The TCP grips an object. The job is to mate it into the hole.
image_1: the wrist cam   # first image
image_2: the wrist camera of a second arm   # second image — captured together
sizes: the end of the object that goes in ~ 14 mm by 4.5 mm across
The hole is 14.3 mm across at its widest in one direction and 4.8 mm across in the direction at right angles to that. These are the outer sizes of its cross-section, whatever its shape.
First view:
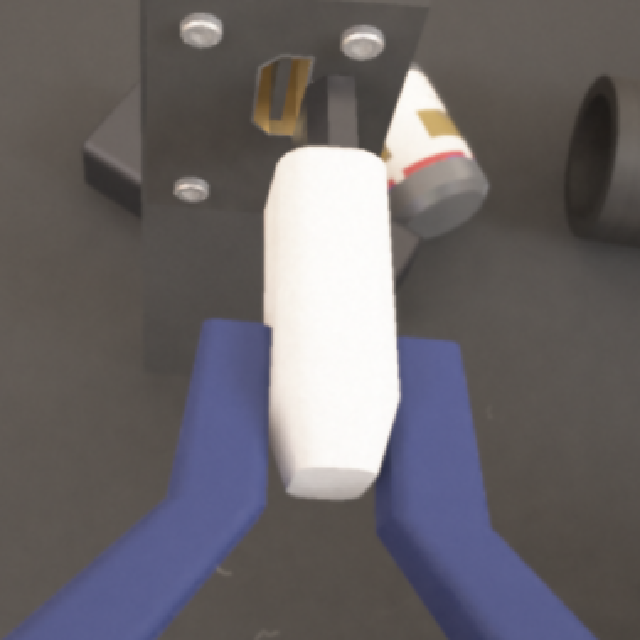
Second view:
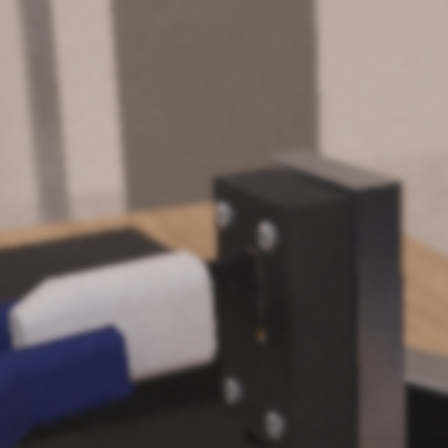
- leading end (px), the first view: [320, 110]
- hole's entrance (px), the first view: [280, 97]
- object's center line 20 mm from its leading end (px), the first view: [325, 289]
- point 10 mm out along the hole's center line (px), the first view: [277, 178]
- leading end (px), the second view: [251, 293]
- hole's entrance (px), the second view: [253, 293]
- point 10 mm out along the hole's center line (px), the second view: [196, 304]
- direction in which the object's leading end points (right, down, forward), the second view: [0.93, -0.20, 0.31]
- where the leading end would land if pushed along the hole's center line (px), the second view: [265, 291]
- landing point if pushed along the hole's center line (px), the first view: [320, 91]
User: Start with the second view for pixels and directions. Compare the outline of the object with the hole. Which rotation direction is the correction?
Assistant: Counterclockwise
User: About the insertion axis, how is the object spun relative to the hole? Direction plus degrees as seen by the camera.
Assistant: CW 2°
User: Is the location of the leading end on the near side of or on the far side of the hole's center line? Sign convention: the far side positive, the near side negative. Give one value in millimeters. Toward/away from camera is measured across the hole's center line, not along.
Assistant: -4.4
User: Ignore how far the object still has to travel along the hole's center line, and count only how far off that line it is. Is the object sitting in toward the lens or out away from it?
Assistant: in
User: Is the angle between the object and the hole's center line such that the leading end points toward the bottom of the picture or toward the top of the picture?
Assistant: up
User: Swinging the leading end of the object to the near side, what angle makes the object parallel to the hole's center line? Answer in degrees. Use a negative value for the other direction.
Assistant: 1
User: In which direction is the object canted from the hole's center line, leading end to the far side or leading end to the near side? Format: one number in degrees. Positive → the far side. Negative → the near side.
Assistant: 1
